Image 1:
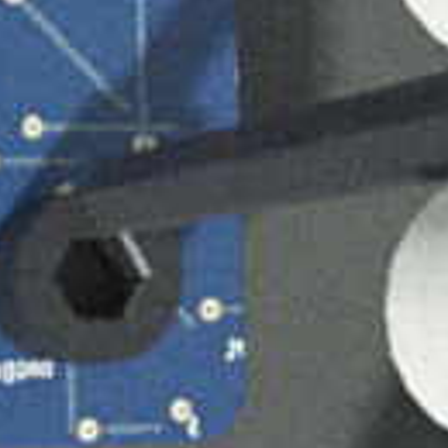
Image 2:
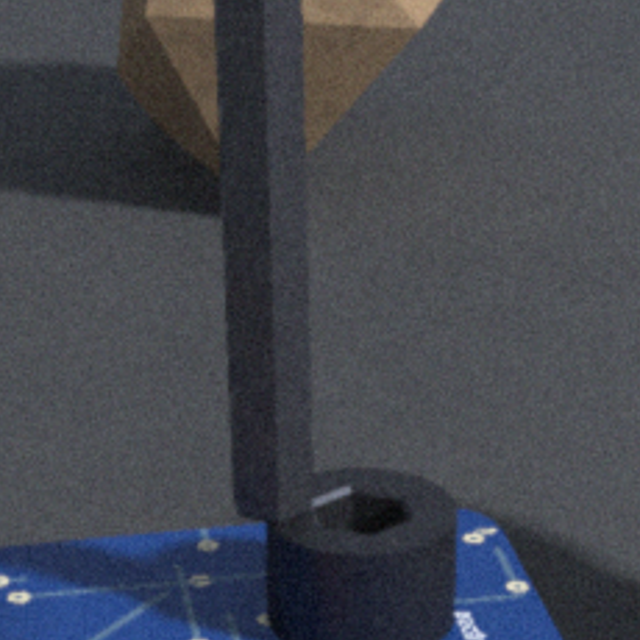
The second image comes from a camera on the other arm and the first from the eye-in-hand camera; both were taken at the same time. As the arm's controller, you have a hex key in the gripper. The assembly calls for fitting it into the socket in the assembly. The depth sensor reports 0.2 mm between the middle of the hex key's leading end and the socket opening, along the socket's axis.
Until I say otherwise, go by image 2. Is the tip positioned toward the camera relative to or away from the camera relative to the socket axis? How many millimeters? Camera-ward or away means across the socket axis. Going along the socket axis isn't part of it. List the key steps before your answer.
Image 2: tip at (273, 506), socket at (361, 509)
Image 1: tip at (117, 195), socket at (101, 275)
Let g be the gap along the axis, d the offset away from image 2's camera, and s the offset to the right in image 2
s ≈ -5.8 mm
In image 2 it looks 0.2 mm out along the axis: 0.89 g + 0.45 d + 0.01 s = 0.2
In image 1 it looks 1.5 mm out along the axis: 0.37 g + 0.9 d - 0.21 s = 1.5
Solving: g = 0.2 mm, d = 0.2 mm
So: 0.2 mm away
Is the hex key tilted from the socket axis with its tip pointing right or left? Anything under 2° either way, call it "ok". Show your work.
Tip at (273, 506)
30 mm back along its center line: (259, 63)
If it were straight, that would be at (265, 63)
The difference has a component of 6.4 px left
At about 16.57 px/mm, that's 6.4 / 16.57 = 0.4 mm
Its back end leans asin(0.4 / 30) = 1° that way, so its tip points right
So: ok
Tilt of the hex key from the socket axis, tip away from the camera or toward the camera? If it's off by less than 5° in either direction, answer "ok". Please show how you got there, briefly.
Tip at (273, 506)
30 mm back along its center line: (259, 63)
If it were straight, that would be at (265, 63)
The difference has a component of 0.4 px toward the camera
At about 4.67 px/mm, that's 0.4 / 4.67 = 0.1 mm
Its back end leans asin(0.1 / 30) = 0° that way
So: ok
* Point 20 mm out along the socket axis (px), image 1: (222, 266)
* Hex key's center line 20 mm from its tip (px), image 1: (240, 169)
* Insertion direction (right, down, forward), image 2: [0.01, 0.90, 0.43]
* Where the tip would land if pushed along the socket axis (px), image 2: (273, 508)
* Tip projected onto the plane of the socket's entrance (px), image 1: (116, 195)
